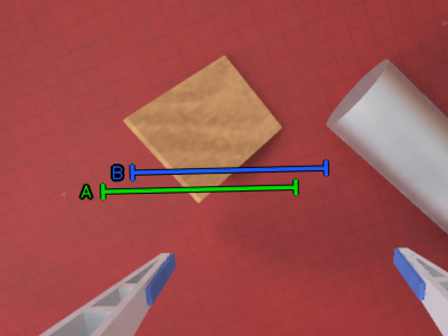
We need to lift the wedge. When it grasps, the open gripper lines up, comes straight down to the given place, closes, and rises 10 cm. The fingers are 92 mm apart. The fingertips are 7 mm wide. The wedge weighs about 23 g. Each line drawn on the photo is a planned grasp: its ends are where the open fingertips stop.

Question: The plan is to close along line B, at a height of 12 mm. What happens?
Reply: It slips out as the fingers close.
